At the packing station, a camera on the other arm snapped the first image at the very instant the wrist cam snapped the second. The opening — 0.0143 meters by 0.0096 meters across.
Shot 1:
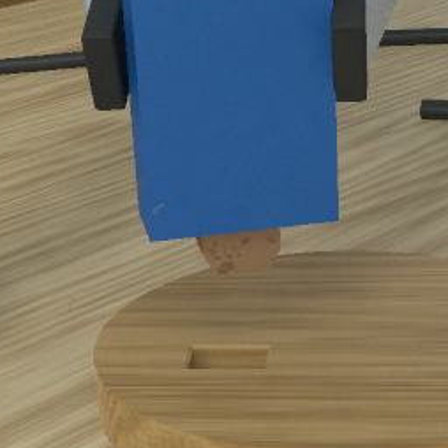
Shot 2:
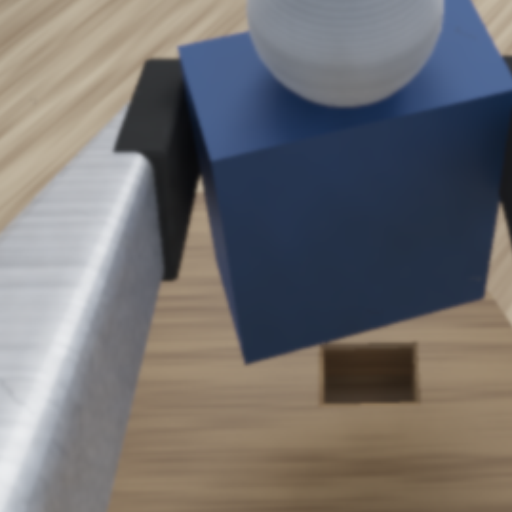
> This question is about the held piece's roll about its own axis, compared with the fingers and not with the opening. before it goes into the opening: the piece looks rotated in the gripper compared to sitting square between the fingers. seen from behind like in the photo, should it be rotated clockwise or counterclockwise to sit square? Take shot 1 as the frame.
clockwise
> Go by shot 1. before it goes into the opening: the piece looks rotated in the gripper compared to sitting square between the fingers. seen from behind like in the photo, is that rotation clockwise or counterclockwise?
counterclockwise
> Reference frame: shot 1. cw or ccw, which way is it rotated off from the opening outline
ccw
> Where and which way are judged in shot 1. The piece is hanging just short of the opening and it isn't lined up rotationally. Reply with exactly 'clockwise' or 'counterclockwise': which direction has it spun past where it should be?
counterclockwise
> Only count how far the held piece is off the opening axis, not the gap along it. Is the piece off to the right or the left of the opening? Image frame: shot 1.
It's off to the right.
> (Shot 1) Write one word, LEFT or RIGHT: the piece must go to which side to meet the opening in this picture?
LEFT
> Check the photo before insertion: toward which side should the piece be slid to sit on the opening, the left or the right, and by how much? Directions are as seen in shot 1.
The left, 2.9 mm
